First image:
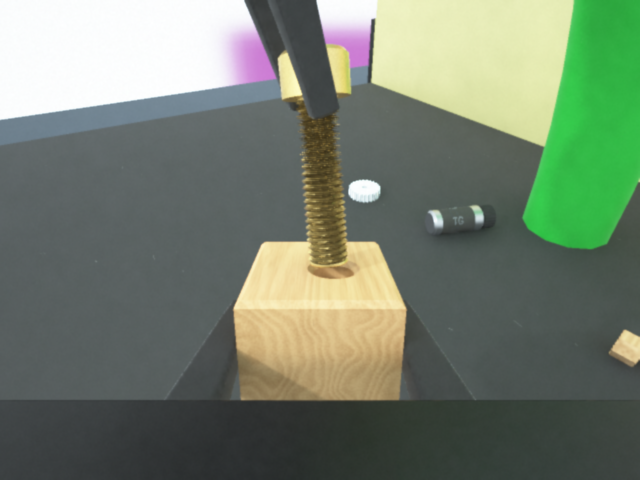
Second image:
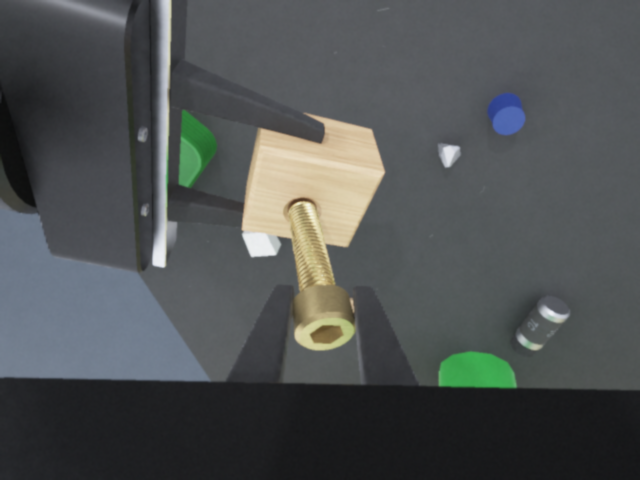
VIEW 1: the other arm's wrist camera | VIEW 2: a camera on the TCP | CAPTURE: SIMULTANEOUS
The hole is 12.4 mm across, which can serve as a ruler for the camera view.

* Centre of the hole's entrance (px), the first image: (333, 268)
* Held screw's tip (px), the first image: (328, 262)
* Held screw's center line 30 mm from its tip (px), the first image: (321, 159)
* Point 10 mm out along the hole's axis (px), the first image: (334, 236)
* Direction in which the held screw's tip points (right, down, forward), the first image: [0.08, 0.97, 0.25]
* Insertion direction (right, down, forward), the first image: [0.00, 0.95, 0.32]
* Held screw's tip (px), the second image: (302, 212)
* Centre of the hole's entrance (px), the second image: (302, 212)
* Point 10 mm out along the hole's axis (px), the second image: (303, 229)
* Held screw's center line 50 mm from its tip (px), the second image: (322, 313)
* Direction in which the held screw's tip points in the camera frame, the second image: [-0.16, -0.67, 0.73]
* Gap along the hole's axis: 2 mm
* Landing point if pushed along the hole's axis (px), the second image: (302, 209)
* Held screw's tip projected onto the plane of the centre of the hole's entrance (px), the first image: (328, 268)
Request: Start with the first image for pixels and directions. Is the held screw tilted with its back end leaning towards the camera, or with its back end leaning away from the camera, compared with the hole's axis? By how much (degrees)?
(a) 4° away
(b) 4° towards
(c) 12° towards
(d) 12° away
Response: a
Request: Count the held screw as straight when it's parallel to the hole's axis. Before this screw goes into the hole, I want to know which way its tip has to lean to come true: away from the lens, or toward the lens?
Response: Away from the lens
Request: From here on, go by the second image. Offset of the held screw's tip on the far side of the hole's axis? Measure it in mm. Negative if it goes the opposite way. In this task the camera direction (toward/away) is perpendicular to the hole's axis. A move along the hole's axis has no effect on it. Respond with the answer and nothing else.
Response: -2
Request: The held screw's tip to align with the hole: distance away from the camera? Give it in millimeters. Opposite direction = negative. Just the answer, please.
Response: 2
